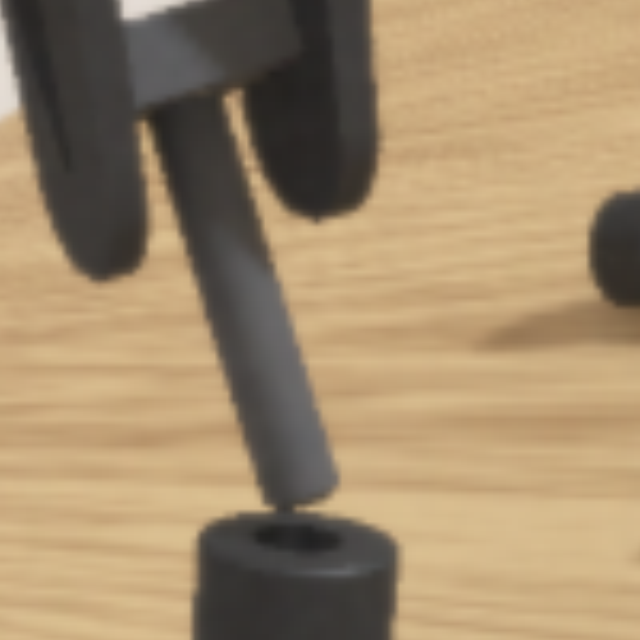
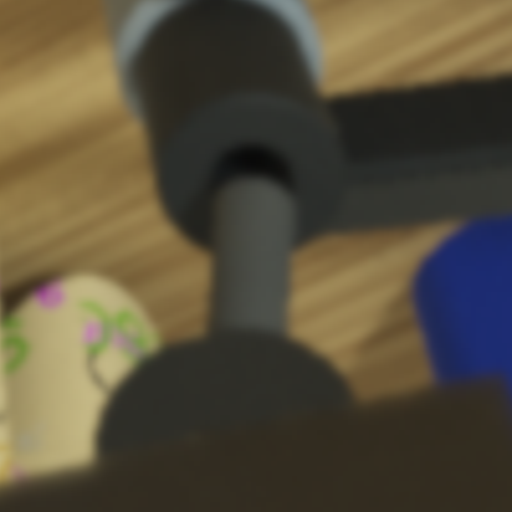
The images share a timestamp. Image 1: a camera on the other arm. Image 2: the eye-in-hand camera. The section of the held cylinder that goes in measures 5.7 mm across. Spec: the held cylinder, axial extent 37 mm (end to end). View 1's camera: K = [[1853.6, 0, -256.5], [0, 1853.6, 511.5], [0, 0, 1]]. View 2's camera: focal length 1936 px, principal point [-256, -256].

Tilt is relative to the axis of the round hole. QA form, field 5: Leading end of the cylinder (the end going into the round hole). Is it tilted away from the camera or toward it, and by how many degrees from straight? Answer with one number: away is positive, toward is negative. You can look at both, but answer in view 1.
-7°

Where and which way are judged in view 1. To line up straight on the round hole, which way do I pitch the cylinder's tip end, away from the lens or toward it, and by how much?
Away from the lens, 7°

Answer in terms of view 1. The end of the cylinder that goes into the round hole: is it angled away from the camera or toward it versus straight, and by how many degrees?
Toward the camera, 7°

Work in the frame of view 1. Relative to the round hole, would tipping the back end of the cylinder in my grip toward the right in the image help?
Yes
